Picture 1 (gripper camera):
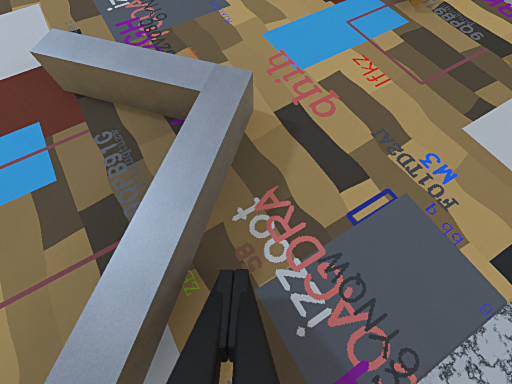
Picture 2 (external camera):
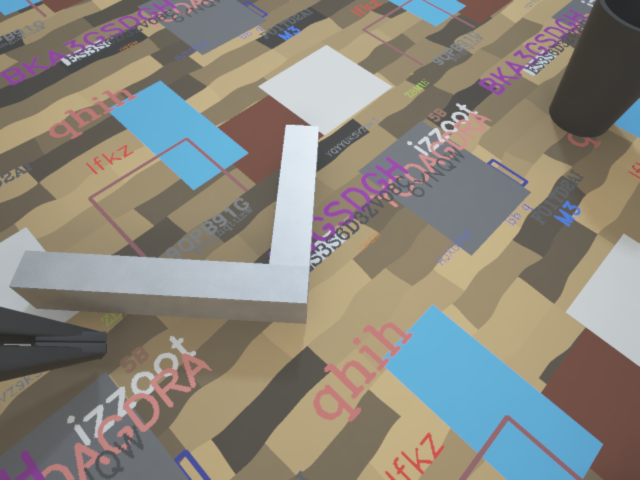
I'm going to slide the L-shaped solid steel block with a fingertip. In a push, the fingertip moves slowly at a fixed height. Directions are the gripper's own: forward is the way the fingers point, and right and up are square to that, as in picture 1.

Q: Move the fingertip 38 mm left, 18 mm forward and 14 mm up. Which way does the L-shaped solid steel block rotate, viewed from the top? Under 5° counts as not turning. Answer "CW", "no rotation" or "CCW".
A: CW

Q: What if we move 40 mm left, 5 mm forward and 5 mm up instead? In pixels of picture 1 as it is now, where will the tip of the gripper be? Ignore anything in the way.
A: (146, 260)

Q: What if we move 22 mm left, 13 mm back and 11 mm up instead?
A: (173, 282)
